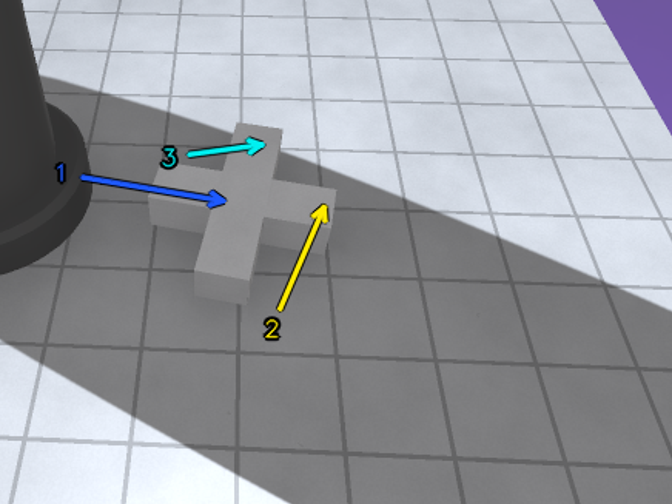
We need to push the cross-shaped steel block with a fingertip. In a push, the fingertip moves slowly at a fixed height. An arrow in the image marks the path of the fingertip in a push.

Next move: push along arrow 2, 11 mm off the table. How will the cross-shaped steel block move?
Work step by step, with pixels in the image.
The push goes from [279, 309] to [324, 207].
In the image, it goes mostly up.
The center of mass is at [241, 207].
The push's line passes right of the center of mass.
Pushing up, right of the center of mass, turns it counterclockwise.
Answer: It slides, and turns counterclockwise by about 30° (seen from above).
